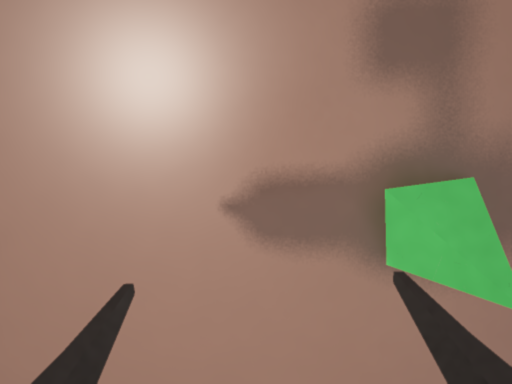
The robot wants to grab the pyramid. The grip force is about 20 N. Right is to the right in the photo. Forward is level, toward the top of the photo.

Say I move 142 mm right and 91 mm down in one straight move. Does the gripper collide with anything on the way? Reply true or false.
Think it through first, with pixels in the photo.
Path of the gripper's tip: [263, 281] to [494, 193]
Height above the table: 87 mm to -5 mm
After 147 mm, a finger hits the pyramid at [393, 201].
Answer: true

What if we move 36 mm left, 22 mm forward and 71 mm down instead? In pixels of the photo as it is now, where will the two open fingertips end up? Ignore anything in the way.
[104, 171] and [280, 163]
